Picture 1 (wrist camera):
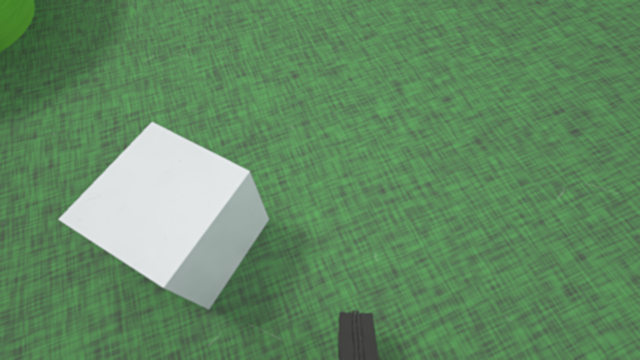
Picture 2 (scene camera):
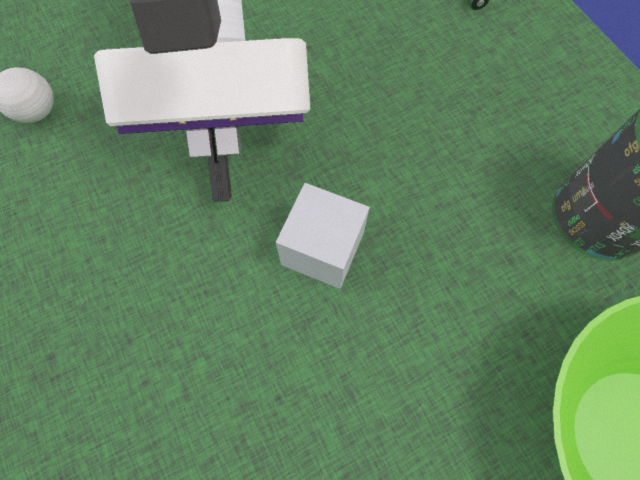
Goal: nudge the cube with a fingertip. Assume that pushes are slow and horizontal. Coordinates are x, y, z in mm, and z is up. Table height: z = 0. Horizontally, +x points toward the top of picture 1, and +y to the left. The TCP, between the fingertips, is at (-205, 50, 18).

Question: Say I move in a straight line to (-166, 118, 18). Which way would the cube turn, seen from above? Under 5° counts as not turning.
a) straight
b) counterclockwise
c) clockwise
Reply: a

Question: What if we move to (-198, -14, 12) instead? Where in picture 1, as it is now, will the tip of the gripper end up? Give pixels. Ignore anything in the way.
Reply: (516, 307)

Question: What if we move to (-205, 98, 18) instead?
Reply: (227, 324)
